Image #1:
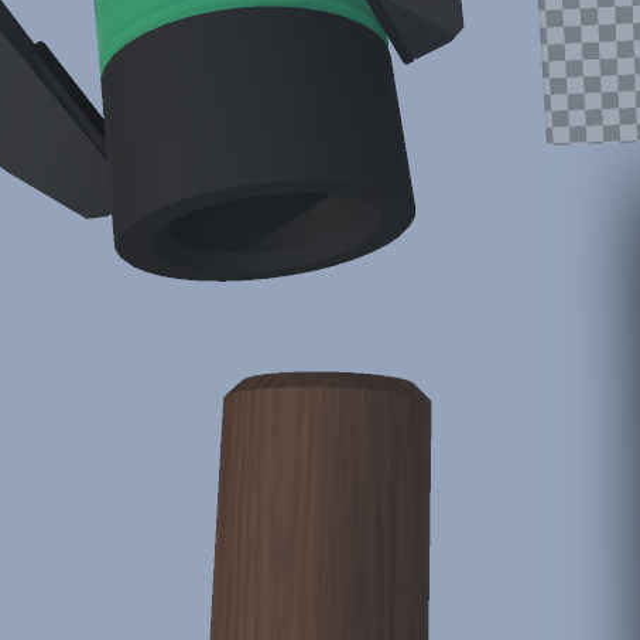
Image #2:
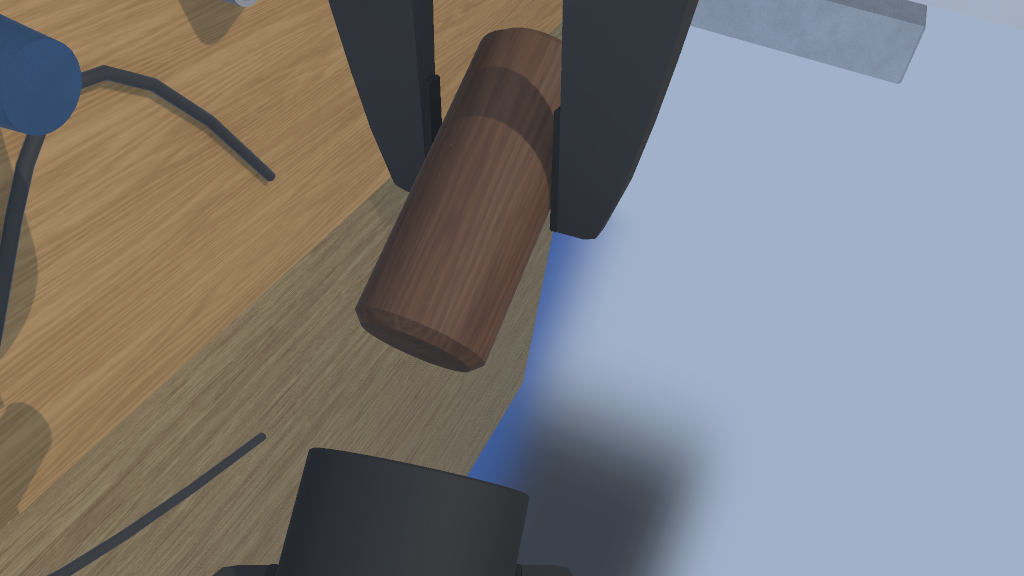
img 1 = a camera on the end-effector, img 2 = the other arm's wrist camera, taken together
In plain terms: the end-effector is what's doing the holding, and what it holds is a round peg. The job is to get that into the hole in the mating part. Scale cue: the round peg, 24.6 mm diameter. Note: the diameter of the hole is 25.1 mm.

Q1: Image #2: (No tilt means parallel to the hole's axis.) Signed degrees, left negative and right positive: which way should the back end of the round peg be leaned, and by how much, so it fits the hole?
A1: -10.3°
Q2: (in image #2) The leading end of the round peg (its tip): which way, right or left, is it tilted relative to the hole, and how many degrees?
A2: Left, 10.3°
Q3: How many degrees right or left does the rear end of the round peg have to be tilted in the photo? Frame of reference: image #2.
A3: 10.3° left.
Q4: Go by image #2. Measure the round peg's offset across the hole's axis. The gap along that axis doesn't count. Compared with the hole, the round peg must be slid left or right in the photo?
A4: Right
